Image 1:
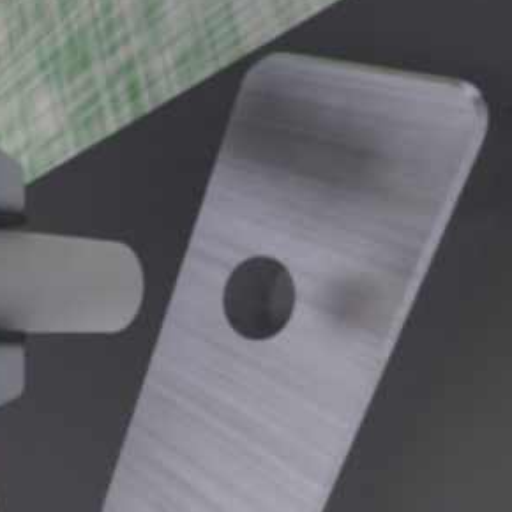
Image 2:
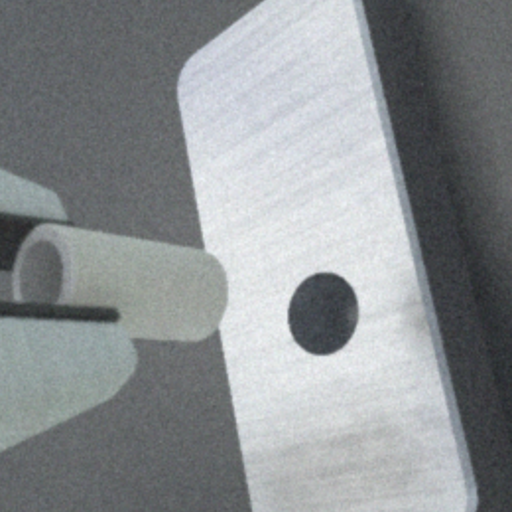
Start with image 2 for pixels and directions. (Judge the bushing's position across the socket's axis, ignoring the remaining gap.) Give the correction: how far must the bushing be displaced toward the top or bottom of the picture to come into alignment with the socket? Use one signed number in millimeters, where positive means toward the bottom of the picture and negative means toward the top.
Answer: +1 mm
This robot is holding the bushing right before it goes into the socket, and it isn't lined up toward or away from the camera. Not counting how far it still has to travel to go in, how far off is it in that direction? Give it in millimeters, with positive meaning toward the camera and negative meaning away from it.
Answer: +2 mm
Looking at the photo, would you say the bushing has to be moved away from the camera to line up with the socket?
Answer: Yes
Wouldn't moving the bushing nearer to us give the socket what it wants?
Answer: No
